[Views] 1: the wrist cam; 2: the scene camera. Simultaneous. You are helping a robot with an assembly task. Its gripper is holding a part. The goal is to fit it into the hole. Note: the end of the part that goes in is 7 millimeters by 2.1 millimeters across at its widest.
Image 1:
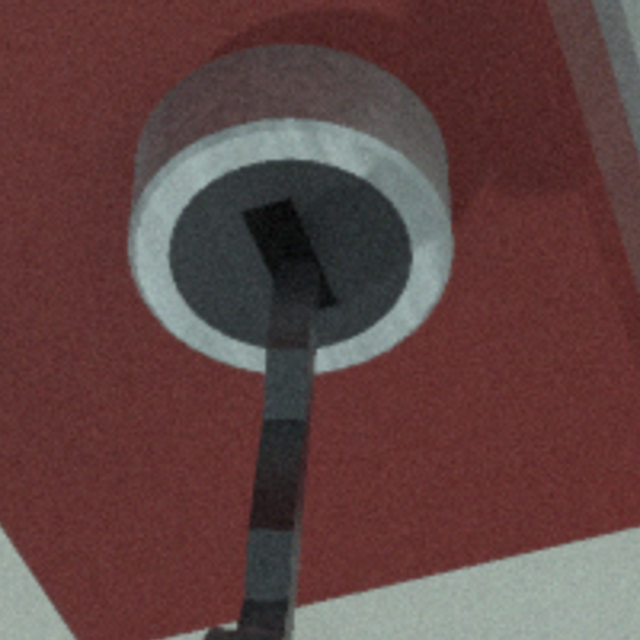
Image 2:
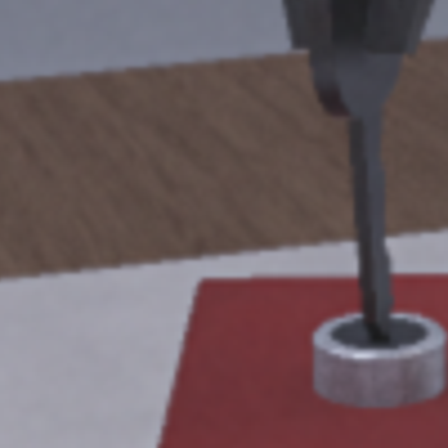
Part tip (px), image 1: [299, 276]
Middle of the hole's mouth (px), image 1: [290, 258]
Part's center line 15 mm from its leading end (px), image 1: [279, 483]
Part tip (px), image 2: [380, 333]
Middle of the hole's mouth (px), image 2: [379, 333]
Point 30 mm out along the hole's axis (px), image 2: [380, 100]
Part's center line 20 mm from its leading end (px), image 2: [369, 183]
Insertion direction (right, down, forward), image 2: [0.05, 0.87, 0.49]
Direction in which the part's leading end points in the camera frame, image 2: [0.12, 0.85, 0.50]
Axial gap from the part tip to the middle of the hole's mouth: 0.3 mm
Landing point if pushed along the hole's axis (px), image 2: [380, 335]
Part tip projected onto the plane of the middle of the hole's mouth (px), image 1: [299, 273]
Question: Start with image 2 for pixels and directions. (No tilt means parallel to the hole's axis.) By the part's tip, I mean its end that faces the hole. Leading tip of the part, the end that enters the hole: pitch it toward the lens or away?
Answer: Toward the lens
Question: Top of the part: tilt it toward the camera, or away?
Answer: Away
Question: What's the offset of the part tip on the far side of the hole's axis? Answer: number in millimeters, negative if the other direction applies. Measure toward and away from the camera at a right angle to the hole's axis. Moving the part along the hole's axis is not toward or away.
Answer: -1.1
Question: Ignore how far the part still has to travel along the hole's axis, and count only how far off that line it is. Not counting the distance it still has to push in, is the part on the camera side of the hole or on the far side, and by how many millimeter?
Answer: On the camera side, 1.1 mm.
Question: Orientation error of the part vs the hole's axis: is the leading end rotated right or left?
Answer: Right
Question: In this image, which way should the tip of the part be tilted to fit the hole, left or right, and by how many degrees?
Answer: Left, 4 degrees
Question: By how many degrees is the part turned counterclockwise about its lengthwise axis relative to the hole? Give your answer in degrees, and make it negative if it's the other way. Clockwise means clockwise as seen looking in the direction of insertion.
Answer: -19
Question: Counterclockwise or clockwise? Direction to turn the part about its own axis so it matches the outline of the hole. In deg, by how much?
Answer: Counterclockwise, 19°
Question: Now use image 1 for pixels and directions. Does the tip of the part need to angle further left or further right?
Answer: Further left
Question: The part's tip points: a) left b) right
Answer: b
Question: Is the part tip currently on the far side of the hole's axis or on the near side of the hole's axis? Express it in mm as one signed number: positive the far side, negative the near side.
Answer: 1.0
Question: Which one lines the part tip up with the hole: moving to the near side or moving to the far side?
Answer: Near side
